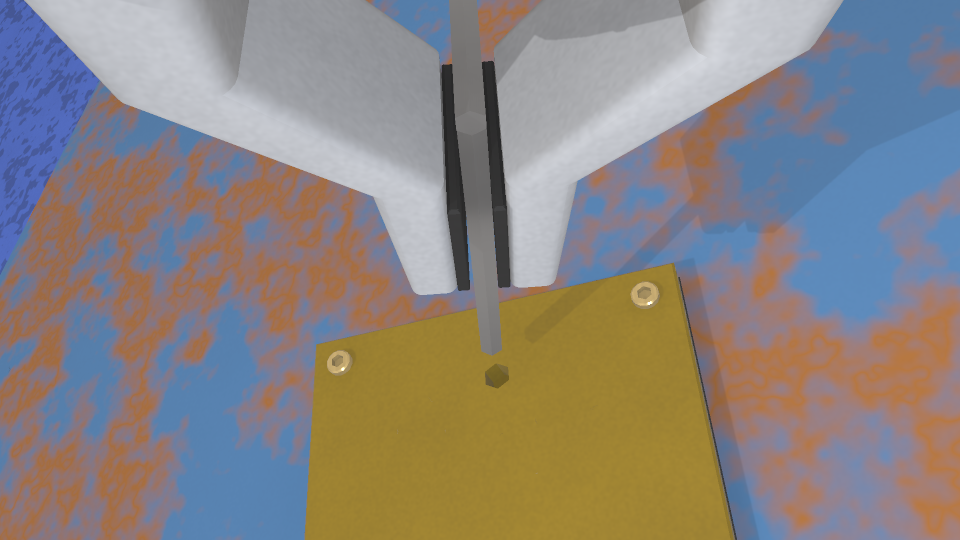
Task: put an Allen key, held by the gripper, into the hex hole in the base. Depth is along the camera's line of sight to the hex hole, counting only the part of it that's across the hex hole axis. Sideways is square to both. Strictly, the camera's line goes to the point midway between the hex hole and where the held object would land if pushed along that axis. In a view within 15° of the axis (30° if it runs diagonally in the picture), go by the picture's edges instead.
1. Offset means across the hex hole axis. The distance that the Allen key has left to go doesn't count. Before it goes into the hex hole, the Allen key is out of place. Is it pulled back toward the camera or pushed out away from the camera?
Pushed out
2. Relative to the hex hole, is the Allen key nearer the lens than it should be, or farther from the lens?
Farther
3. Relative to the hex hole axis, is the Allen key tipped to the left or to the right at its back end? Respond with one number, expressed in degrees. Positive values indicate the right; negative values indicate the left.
14
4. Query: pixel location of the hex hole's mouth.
[496, 375]
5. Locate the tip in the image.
[491, 345]
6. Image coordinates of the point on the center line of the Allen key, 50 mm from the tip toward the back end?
[471, 127]
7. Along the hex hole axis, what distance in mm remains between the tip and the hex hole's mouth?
7.1 mm
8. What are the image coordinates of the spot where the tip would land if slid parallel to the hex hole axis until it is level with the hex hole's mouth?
[505, 364]
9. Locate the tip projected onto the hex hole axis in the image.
[482, 357]
